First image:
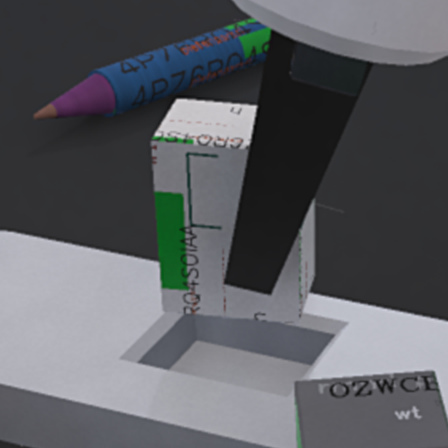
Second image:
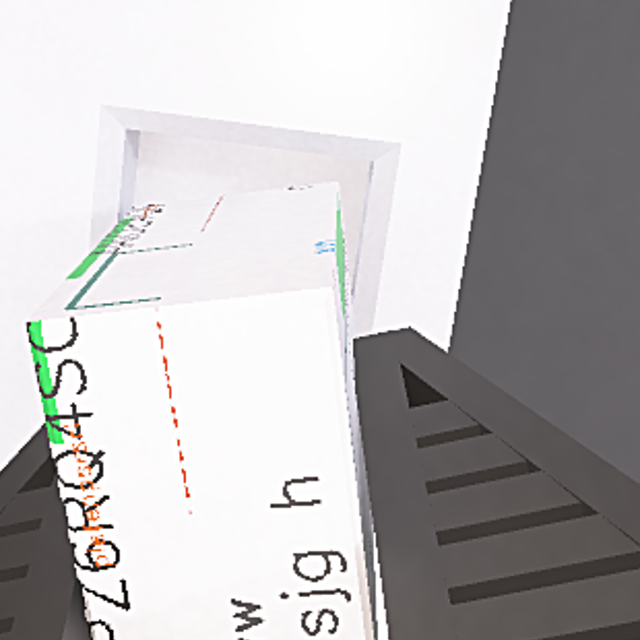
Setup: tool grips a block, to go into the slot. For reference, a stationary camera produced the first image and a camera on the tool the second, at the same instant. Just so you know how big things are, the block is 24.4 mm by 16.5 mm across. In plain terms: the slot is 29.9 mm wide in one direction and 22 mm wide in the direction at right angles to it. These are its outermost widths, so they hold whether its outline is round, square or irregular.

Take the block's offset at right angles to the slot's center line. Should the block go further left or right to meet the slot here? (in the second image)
left
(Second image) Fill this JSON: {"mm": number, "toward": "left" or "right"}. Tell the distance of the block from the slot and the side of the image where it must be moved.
{"mm": 3.1, "toward": "left"}
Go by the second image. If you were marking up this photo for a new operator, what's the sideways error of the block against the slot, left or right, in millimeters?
Right, 3.1 mm
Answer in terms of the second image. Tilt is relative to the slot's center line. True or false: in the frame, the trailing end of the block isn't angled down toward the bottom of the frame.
False
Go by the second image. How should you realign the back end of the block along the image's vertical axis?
Tilt it up
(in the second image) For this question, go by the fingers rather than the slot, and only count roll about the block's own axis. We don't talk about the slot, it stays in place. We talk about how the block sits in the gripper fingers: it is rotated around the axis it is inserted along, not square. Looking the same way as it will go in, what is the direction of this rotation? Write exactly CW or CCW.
CW
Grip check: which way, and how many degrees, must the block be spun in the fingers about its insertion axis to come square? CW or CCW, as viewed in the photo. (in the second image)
CCW 7°
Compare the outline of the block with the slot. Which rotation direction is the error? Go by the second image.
Counterclockwise
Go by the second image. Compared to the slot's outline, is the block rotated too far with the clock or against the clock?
against
